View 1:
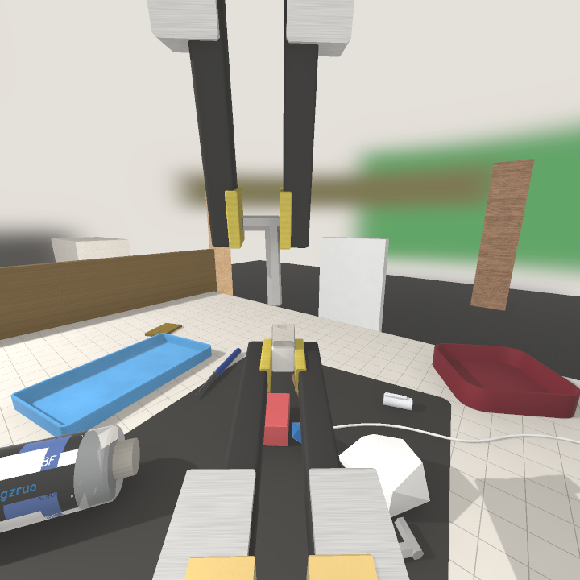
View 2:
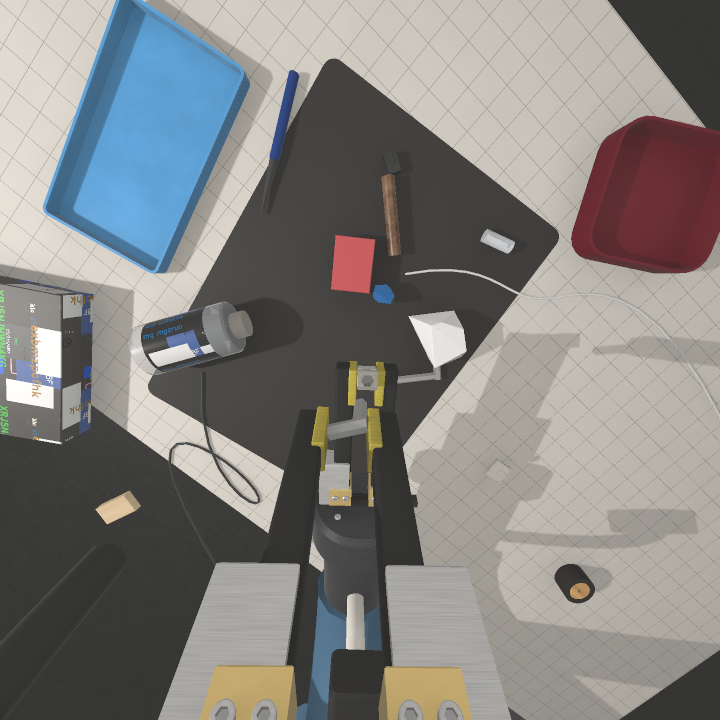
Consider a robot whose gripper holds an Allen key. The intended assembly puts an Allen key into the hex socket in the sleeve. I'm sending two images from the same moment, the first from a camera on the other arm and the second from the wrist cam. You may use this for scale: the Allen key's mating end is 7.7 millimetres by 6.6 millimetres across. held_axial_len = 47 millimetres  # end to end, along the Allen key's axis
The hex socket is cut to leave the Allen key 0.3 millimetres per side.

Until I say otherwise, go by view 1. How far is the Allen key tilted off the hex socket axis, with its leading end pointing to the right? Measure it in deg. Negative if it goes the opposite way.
2

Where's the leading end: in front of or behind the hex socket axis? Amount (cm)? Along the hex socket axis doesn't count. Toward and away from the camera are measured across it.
In front, 1.11 cm

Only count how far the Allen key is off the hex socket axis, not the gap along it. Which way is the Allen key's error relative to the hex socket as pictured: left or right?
Left

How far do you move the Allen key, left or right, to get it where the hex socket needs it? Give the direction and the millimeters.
4.7 mm right

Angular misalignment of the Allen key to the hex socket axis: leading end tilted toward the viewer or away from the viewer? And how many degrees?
Toward, 1°

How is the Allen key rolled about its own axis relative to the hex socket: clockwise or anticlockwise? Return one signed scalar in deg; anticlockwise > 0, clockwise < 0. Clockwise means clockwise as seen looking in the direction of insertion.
15
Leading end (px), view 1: (275, 304)
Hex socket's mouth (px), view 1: (283, 326)
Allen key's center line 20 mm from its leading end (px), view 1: (273, 267)
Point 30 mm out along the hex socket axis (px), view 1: (283, 275)
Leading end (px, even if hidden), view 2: (360, 403)
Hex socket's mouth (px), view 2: (367, 380)
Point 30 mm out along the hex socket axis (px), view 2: (370, 391)
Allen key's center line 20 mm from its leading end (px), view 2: (359, 412)
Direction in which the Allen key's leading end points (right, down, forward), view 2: [0.02, -0.11, 0.99]
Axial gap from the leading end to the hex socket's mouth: 1.51 cm
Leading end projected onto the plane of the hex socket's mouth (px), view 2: (359, 397)
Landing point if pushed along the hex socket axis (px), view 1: (275, 332)
